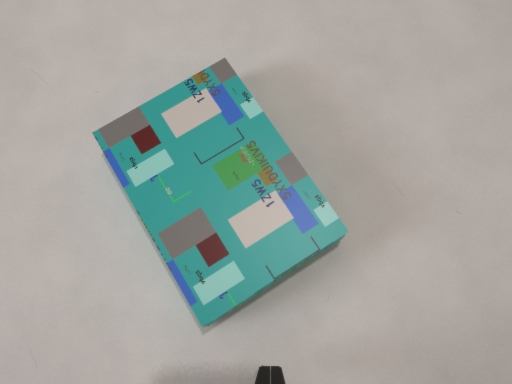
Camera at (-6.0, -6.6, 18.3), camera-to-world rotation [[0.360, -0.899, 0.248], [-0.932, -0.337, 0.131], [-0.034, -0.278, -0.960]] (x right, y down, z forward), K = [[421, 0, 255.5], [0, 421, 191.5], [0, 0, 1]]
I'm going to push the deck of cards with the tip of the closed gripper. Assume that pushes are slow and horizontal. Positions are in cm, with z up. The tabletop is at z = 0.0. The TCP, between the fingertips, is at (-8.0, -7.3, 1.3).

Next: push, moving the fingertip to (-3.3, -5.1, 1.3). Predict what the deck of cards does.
It slides, and turns counterclockwise by about 5° (seen from above).

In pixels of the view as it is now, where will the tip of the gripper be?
(257, 235)

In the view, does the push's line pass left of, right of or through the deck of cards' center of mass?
Right of it
